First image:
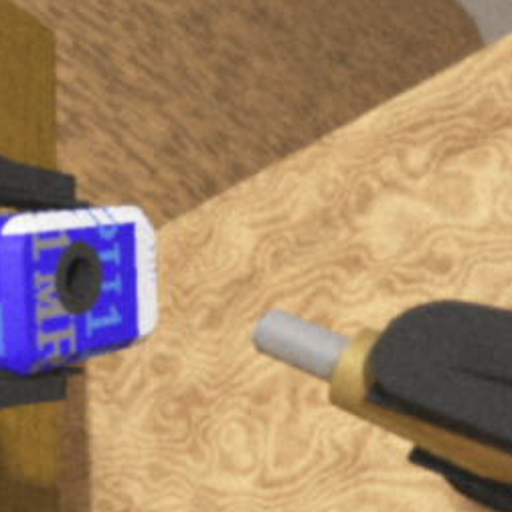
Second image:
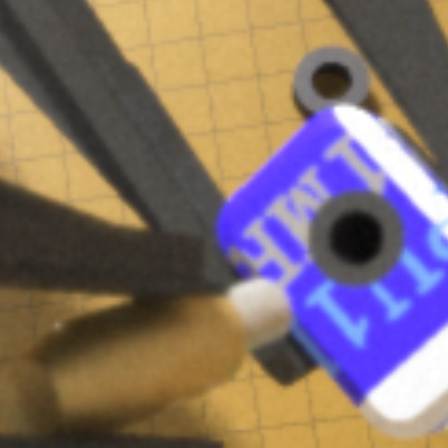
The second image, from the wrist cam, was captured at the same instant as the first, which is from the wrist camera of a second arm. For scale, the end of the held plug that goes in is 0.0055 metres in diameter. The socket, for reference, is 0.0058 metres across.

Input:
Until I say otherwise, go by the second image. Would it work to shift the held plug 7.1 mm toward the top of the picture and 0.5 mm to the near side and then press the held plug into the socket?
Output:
No. Tilt the held plug's back end 13° toward the top of the picture and 13° to the near side, pivoting on its tip. Then make that move, and push it straight in.
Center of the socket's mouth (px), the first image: (79, 277)
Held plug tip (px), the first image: (261, 327)
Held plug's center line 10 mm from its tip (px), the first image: (343, 362)
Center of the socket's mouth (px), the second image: (356, 238)
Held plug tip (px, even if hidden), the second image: (269, 307)
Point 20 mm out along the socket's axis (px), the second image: (293, 229)
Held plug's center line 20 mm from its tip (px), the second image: (134, 359)
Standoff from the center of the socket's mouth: 23.1 mm
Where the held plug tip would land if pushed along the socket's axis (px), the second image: (344, 307)
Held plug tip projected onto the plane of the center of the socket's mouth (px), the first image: (101, 314)
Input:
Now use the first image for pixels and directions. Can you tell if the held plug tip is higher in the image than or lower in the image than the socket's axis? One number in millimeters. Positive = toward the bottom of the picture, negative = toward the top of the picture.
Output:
4.8
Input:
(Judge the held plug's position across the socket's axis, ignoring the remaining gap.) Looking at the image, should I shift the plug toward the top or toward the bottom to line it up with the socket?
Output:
Shift it toward the top of the image.
